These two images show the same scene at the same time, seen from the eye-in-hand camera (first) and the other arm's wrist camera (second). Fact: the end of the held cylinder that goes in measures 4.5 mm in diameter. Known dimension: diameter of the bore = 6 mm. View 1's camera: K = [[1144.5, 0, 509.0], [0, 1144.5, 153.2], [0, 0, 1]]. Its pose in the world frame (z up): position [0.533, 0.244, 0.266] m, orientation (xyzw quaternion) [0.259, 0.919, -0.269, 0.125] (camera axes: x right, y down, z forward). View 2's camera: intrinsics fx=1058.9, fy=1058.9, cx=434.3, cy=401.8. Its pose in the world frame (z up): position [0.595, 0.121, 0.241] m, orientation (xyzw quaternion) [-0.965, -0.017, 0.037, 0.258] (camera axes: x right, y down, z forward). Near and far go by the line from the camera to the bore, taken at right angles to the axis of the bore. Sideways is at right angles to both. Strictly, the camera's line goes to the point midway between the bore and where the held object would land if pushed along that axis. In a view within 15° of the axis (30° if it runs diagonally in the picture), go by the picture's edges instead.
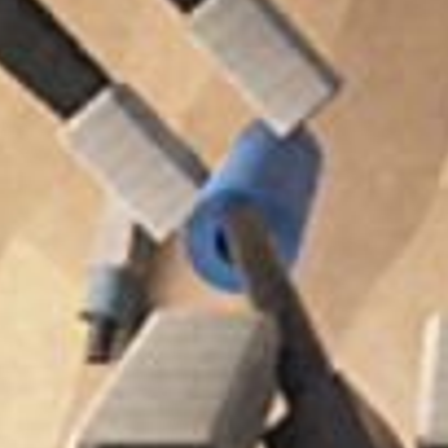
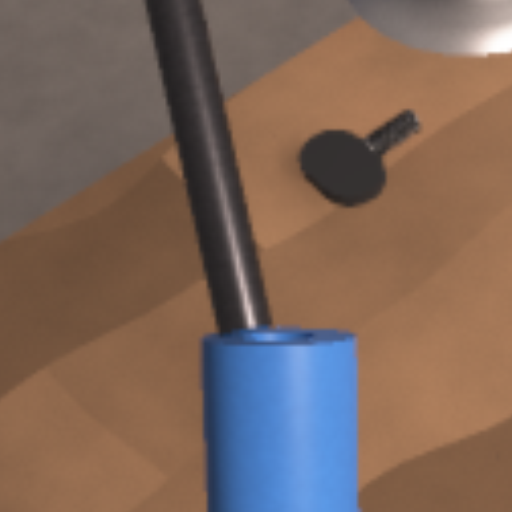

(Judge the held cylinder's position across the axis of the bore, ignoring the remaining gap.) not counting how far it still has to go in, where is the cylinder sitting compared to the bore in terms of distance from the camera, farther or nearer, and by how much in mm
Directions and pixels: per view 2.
nearer, 2 mm

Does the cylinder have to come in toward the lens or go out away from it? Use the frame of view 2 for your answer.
out

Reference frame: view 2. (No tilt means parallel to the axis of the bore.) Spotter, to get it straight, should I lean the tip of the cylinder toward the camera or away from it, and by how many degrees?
Away from the camera, 11.3°

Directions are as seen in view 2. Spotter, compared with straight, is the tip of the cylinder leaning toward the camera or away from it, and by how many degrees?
Toward the camera, 11.3°

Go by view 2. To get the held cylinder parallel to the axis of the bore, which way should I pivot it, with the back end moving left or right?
Right

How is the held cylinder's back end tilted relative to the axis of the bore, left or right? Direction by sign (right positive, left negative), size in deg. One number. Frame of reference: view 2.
-10.7
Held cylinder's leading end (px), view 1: (238, 213)
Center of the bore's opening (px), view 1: (241, 241)
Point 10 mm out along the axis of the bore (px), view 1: (227, 275)
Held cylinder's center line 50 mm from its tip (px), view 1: (328, 430)
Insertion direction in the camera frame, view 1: [-0.08, -0.27, 0.96]
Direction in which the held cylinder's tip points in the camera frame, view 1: [-0.34, -0.25, 0.91]
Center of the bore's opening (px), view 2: (278, 336)
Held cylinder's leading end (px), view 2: (246, 331)
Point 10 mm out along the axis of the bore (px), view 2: (275, 213)
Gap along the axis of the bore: 1 mm
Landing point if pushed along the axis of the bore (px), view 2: (246, 340)
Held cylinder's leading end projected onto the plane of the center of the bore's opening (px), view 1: (239, 211)

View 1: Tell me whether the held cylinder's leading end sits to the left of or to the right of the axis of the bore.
Left

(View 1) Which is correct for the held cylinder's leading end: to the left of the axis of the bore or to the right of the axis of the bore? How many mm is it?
Left, 2 mm

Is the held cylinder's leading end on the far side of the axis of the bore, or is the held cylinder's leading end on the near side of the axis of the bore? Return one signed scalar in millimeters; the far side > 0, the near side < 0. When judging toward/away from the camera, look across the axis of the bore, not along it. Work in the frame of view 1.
-3

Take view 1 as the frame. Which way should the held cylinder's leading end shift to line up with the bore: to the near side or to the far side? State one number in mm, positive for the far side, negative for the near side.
3
